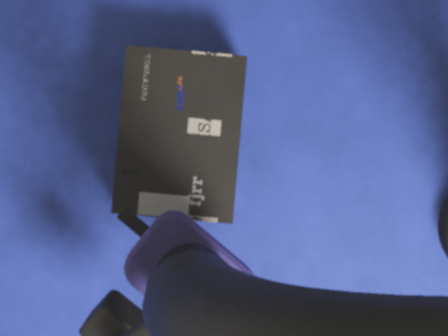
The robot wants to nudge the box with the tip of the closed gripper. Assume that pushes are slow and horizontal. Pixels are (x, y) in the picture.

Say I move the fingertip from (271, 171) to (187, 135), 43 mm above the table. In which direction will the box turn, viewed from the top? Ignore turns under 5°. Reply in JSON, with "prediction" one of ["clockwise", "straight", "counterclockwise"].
{"prediction": "straight"}
